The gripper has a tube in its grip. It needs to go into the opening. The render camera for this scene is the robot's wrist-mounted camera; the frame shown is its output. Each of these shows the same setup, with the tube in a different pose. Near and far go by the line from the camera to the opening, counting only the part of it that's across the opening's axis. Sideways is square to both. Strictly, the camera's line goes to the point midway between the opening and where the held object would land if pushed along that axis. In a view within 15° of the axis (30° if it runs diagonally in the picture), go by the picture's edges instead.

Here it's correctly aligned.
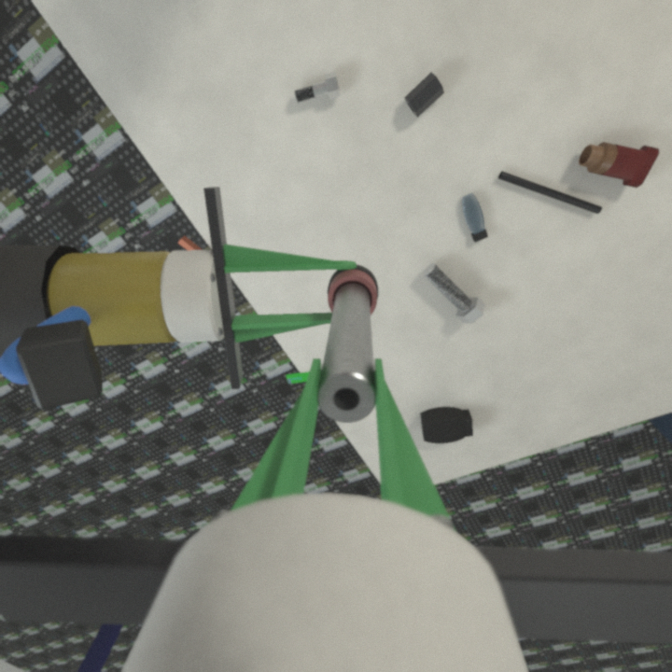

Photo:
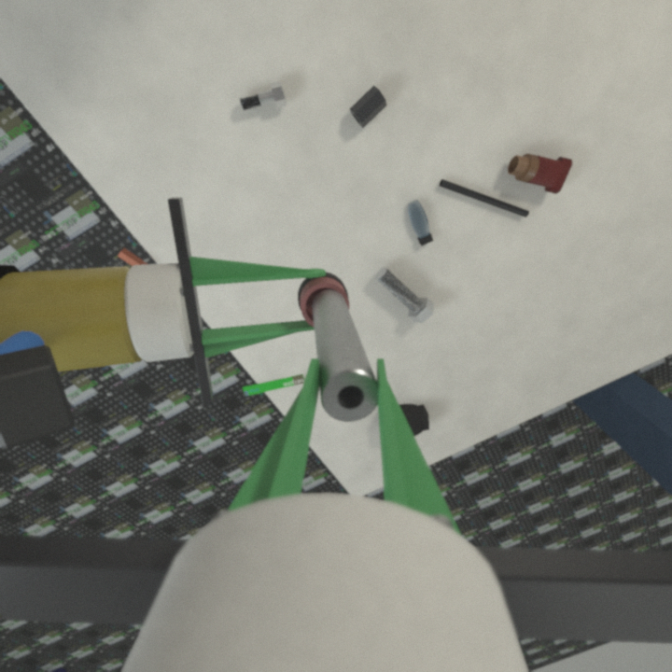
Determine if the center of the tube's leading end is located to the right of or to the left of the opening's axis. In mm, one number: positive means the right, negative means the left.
2.5
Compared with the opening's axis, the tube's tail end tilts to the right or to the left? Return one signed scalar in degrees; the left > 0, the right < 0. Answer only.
1
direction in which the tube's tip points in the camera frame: [-0.11, -0.36, 0.93]

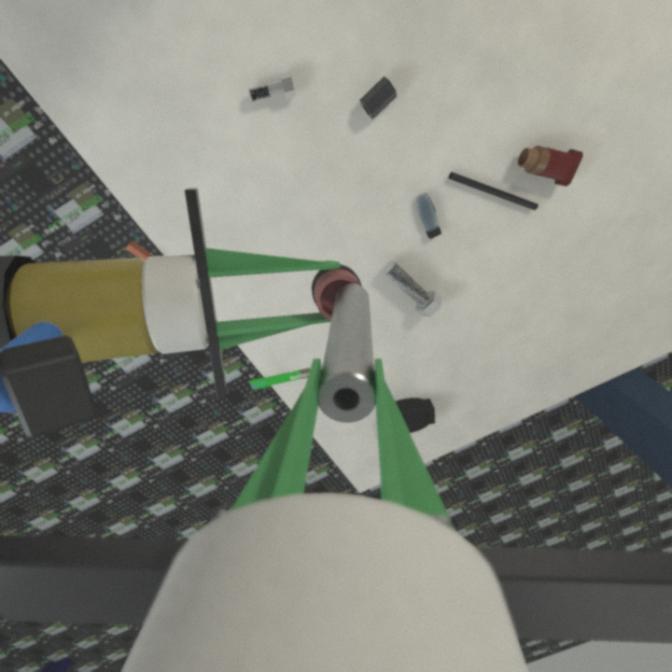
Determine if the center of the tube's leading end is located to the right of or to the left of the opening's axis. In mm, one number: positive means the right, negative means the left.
6.8
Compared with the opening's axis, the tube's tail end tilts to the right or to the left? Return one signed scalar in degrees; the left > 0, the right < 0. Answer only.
9
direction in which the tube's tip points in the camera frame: [0.04, -0.40, 0.92]
